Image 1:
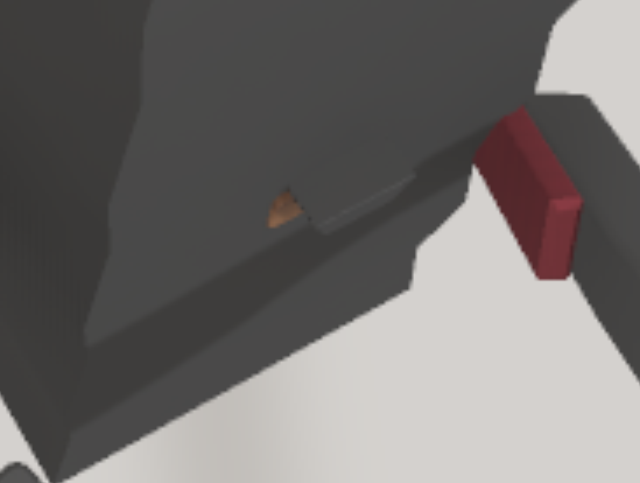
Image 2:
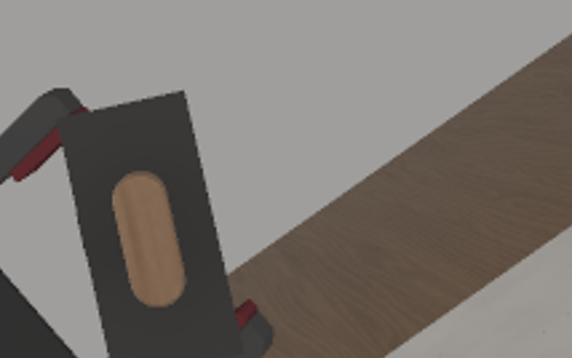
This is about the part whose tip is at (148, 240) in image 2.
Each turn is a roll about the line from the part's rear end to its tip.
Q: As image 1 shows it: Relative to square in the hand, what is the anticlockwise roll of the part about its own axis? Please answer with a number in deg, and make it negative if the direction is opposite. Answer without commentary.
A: 28
